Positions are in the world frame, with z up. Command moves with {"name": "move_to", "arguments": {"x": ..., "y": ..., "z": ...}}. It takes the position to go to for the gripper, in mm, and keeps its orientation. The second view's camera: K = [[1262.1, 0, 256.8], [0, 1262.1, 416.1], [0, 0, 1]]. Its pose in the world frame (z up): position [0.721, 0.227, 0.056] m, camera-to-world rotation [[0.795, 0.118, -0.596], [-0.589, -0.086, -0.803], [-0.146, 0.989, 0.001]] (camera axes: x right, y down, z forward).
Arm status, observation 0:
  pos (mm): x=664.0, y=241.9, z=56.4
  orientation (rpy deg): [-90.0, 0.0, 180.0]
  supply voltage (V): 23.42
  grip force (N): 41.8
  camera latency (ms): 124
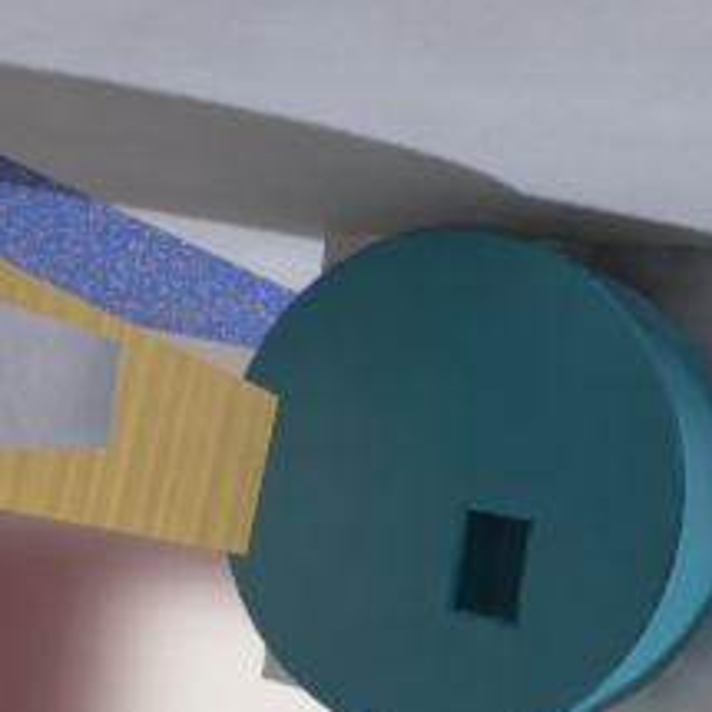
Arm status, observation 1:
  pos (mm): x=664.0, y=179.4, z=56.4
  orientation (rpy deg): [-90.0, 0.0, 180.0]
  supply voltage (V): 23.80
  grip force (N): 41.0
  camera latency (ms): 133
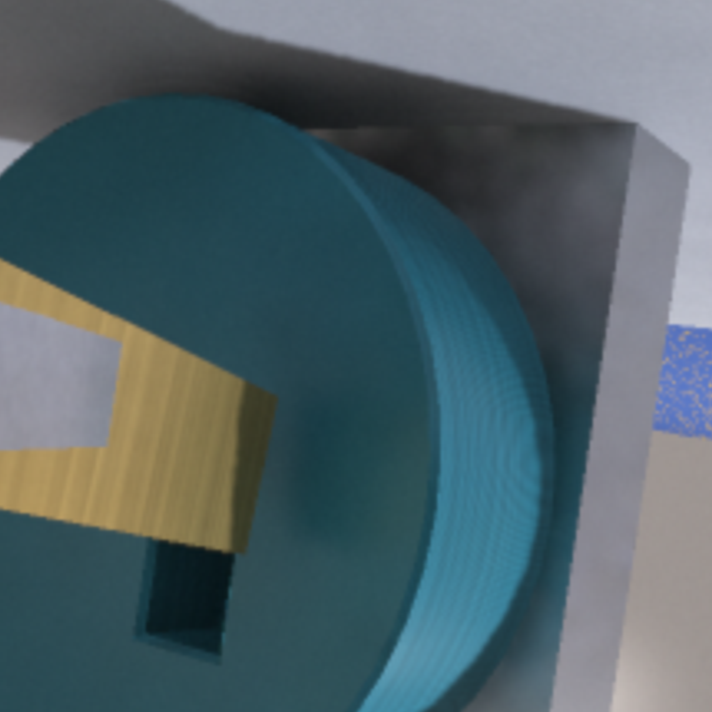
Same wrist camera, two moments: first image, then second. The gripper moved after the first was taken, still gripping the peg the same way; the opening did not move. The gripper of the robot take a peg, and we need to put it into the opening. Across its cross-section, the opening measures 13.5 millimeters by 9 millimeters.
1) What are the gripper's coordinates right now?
x=664.0, y=179.4, z=56.4

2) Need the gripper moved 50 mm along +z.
{"name": "move_to", "arguments": {"x": 664.0, "y": 179.4, "z": 106.4}}

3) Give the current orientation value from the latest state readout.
[-90.0, 0.0, 180.0]
